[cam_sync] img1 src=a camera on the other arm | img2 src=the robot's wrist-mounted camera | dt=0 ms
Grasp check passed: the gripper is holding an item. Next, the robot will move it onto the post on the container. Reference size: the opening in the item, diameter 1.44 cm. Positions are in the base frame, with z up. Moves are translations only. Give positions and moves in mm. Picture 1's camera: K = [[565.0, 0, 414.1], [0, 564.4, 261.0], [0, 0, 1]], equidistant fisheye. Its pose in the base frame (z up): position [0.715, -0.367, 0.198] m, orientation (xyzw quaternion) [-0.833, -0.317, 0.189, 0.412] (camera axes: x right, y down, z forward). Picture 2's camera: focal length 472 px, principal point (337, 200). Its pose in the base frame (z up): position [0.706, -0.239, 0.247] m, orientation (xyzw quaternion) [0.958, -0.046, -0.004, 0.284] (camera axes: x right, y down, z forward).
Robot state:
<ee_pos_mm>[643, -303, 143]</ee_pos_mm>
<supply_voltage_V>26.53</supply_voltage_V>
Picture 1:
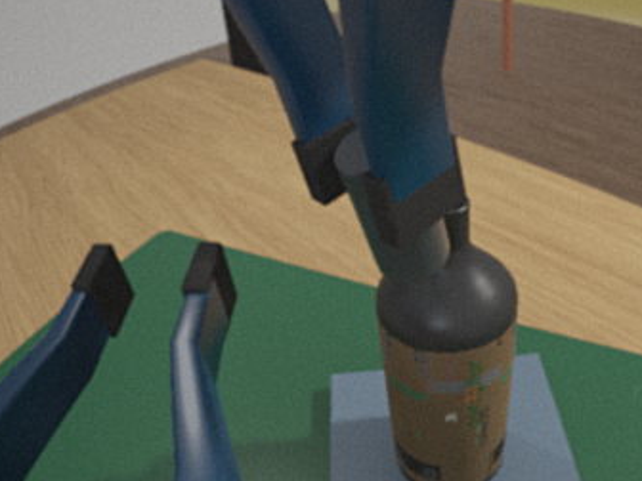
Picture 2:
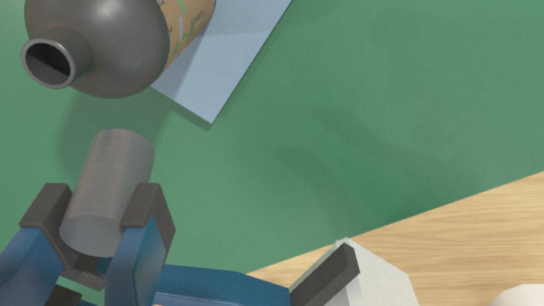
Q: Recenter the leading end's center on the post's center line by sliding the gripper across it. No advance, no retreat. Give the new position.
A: [631, -278, 143]

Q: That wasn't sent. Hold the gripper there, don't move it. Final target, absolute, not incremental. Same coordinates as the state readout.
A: [643, -303, 143]
